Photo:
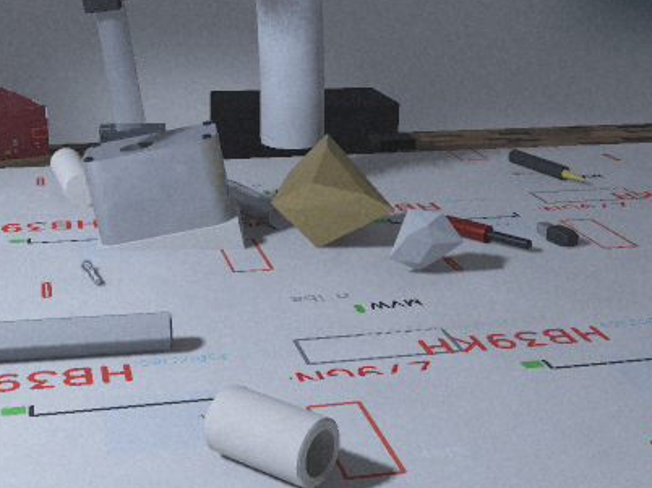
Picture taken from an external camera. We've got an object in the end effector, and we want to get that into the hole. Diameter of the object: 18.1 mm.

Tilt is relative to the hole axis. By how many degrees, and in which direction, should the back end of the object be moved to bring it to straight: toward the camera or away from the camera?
10°, toward the camera
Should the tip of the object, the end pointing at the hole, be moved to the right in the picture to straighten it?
Yes
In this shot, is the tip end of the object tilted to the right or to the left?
It's tilted to the left.
